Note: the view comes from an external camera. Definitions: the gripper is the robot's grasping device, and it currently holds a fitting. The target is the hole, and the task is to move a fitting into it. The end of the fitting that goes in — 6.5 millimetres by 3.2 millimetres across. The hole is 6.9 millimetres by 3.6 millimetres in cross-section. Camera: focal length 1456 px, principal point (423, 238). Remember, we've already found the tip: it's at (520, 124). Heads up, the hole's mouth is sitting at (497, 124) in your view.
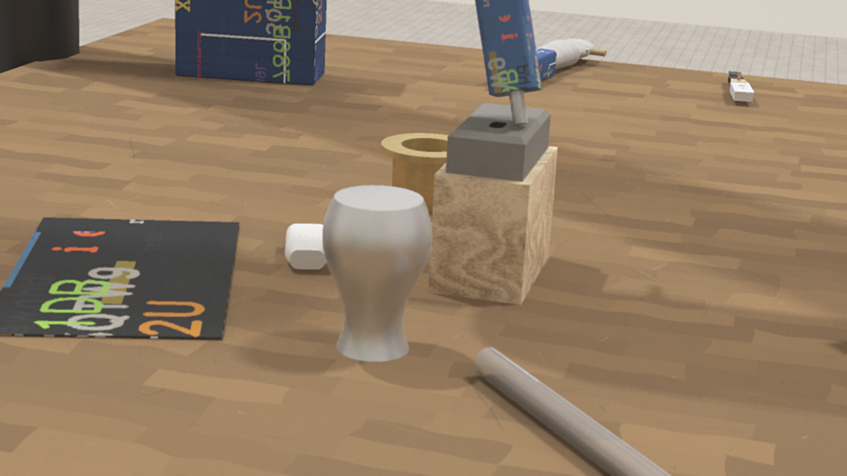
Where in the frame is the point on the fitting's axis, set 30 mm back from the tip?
(502, 3)
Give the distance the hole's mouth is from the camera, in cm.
36.3 cm
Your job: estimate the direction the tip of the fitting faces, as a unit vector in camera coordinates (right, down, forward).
[0.15, 0.99, 0.01]
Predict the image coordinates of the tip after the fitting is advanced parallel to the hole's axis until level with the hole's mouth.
(520, 128)
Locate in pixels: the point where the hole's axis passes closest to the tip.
(498, 120)
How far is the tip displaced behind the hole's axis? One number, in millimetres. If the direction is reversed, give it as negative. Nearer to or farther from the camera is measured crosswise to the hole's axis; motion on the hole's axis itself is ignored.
-2.2
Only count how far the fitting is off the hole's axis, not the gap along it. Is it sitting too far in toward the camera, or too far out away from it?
Too far in toward the camera
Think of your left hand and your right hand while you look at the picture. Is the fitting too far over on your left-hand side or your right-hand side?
It's too far over on the right-hand side.
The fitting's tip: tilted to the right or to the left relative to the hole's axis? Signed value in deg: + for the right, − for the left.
13
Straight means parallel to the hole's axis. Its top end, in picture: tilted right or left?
left
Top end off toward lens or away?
away
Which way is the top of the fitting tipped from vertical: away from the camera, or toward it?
away
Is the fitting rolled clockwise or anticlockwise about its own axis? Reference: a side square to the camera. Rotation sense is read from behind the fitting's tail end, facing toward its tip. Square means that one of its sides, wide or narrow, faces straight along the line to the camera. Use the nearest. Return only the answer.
Clockwise
